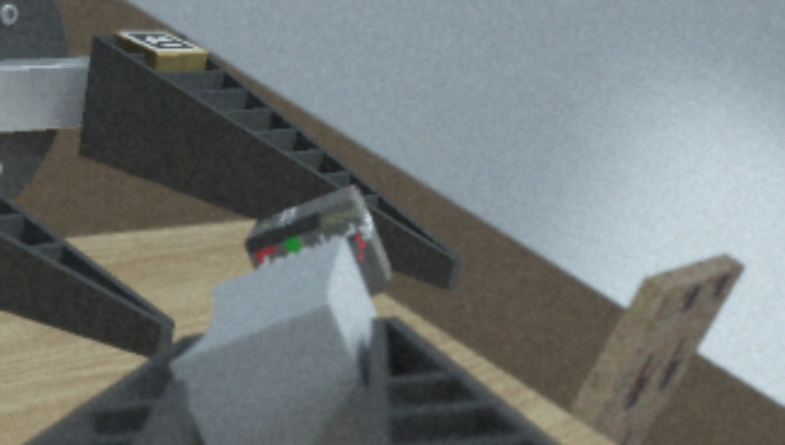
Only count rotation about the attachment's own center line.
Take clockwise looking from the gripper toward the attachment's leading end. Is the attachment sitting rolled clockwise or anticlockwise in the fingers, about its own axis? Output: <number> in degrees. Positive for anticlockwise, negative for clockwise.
16

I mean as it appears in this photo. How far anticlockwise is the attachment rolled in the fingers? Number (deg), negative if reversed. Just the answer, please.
16

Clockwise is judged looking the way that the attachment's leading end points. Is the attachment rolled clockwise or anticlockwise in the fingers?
Anticlockwise
